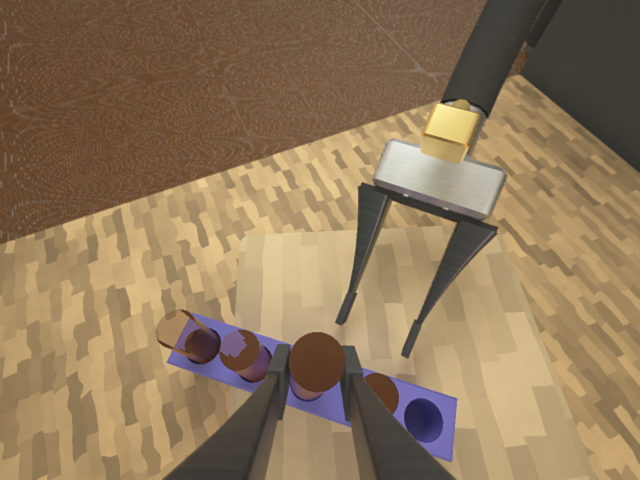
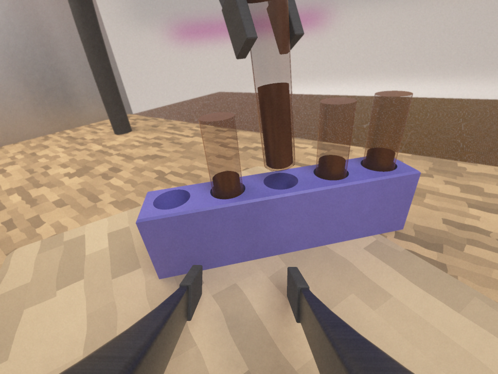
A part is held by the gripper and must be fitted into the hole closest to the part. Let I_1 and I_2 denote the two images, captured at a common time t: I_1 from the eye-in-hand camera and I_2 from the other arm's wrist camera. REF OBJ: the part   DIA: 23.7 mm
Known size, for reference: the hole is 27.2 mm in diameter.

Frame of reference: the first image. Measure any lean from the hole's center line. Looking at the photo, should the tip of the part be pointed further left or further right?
It should be pointed further right.

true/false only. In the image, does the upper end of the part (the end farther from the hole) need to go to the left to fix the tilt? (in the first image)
true

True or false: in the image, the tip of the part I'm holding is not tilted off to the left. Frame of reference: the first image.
False
